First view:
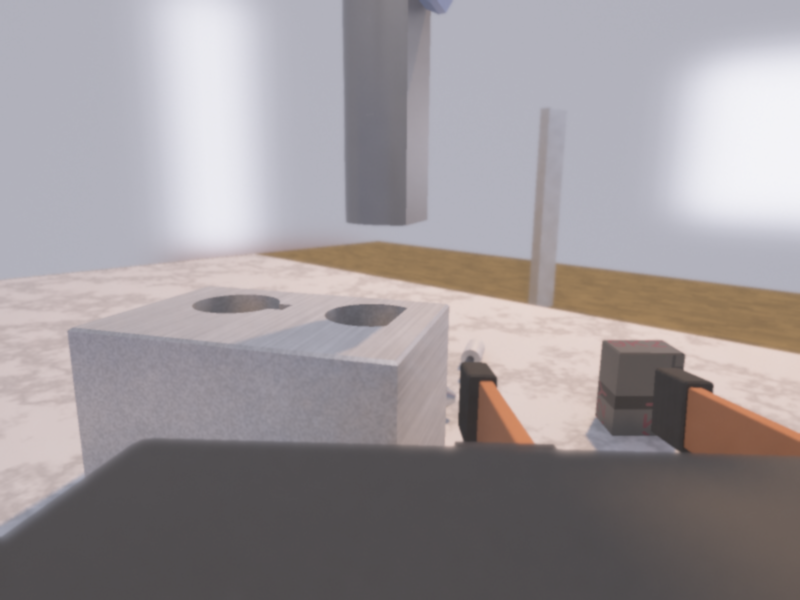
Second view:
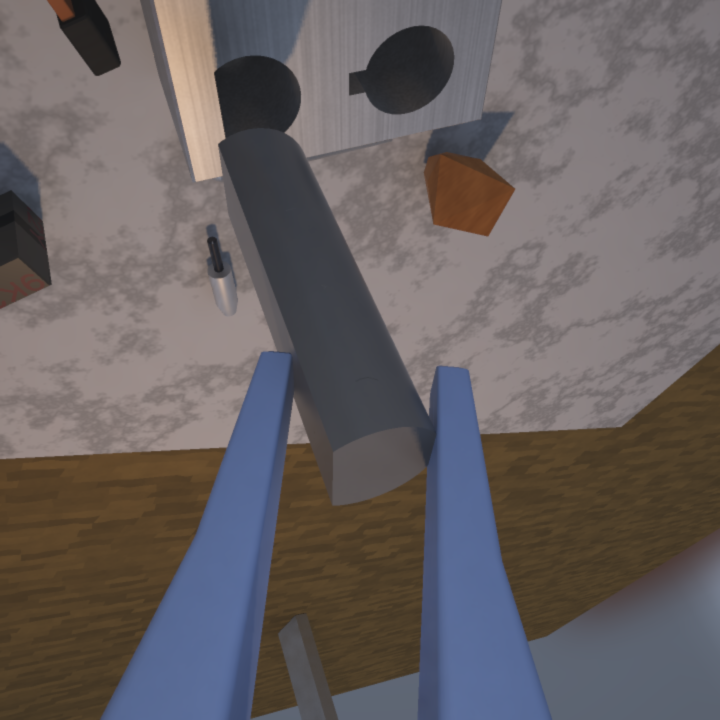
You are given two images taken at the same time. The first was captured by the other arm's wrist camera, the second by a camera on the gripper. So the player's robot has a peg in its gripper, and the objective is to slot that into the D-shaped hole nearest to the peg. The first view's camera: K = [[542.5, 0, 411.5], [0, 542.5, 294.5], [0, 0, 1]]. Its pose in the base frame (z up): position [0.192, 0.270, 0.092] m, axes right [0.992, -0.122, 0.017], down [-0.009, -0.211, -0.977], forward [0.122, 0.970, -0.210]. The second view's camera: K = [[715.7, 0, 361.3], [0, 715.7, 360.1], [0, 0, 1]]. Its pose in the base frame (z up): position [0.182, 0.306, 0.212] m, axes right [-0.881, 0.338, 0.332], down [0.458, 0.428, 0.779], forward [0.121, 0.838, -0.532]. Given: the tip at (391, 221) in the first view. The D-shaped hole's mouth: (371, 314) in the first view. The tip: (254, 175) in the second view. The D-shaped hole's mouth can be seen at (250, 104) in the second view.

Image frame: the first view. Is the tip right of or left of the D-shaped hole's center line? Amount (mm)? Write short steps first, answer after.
Tip at (391, 221), D-shaped hole at (371, 314)
Gap along the axis ≈ 27.1 mm
Pushed straight in, it lands at (391, 316)
Its miss has a component of 19.5 px right
Scale that way ≈ 3.46 px/mm
Offset = 19.5 / 3.46 = 5.6 mm
Final answer: 5.6 mm right

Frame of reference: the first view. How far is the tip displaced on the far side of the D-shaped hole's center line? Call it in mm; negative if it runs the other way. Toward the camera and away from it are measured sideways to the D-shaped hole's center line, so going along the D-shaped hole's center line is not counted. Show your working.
The first view: tip at (391, 221), D-shaped hole at (371, 314)
The second view: tip at (254, 175), D-shaped hole at (250, 104)
Let g be the gap along the axis, d the offset away from the first view's camera, and s the offset to the right in the first view
s ≈ 5.6 mm
In the first view it looks 25.6 mm out along the axis: 0.97 g + 0.25 d = 25.6
In the second view it looks 14.6 mm out along the axis: 0.6 g + 0.8 d + 0.06 s = 14.6
Solving: g = 27.0 mm, d = -2.4 mm
Final answer: -2.4

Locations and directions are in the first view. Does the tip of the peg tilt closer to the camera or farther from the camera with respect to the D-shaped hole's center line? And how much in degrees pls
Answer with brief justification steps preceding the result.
If it were straight, the peg would be seen about 85° from end-on
It's seen about 86° from end-on
Its rear end leans 86 - 85 = 1° farther from the camera, so its tip points closer to the camera
Final answer: 1° closer
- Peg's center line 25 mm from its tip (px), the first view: (392, 127)
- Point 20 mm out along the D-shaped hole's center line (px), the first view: (371, 245)
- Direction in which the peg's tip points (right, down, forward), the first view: [-0.01, 0.98, 0.21]
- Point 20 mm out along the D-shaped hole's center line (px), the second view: (271, 152)
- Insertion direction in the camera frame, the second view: [-0.33, -0.78, 0.53]
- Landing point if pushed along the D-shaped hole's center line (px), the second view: (227, 107)
